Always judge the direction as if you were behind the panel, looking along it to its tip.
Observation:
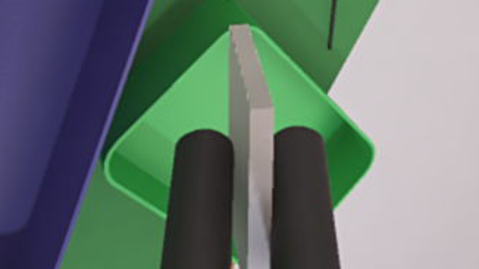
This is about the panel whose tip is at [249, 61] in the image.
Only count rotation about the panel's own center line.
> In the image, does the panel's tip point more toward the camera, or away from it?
toward
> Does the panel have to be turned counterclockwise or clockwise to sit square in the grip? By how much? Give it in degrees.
8.7° counterclockwise
